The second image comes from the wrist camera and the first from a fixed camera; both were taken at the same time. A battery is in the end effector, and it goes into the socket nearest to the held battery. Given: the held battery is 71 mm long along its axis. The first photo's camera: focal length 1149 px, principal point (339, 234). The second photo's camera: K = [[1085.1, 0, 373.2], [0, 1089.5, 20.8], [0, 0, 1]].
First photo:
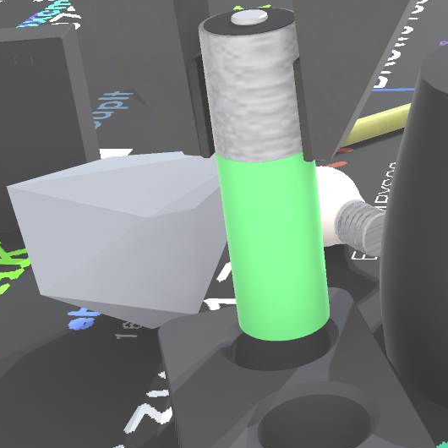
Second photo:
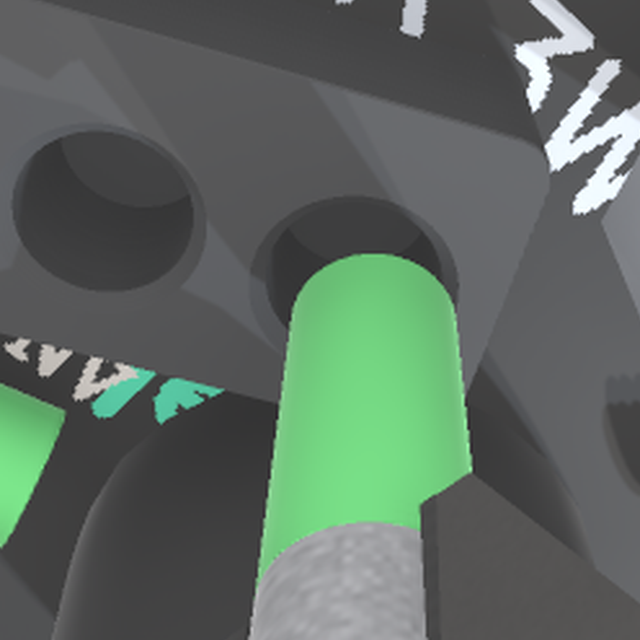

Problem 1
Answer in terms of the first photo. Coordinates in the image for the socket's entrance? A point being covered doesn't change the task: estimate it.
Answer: (279, 338)
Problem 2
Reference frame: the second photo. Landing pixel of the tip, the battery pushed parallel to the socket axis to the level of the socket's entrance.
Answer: (373, 310)
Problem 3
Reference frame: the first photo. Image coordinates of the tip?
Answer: (284, 318)
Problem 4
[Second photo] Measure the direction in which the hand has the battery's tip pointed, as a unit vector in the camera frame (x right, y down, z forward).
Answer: [0.01, -0.34, 0.94]
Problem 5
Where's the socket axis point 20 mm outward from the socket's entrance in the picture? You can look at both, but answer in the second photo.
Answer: (350, 391)
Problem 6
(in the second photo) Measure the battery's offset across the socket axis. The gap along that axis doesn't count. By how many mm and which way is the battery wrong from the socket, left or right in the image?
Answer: 2.6 mm right
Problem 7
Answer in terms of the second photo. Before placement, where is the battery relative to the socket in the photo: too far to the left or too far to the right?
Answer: It's too far to the right.
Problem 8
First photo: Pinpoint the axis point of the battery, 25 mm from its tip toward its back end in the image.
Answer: (273, 220)
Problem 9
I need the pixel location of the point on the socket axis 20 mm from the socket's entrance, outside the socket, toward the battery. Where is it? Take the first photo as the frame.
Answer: (269, 260)
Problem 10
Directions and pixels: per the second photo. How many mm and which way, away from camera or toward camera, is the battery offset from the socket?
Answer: 3.0 mm away from the camera.
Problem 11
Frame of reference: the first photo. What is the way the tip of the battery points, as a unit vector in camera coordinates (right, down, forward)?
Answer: [0.08, 0.89, 0.44]
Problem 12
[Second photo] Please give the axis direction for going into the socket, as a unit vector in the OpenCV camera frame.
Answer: [0.00, -0.33, 0.94]
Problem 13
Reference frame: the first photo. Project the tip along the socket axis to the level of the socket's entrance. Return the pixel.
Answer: (285, 329)
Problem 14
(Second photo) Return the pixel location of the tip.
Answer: (373, 323)
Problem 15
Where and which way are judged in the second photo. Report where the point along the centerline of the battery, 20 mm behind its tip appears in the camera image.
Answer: (372, 432)
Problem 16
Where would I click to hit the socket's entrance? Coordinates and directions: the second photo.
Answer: (353, 289)
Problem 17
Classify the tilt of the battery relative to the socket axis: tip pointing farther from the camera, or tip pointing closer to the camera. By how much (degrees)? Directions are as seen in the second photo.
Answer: 0 degrees
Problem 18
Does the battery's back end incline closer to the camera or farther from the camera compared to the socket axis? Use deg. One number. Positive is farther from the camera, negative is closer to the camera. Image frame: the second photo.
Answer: 0
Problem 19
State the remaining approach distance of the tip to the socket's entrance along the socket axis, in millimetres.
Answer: 2.9 mm
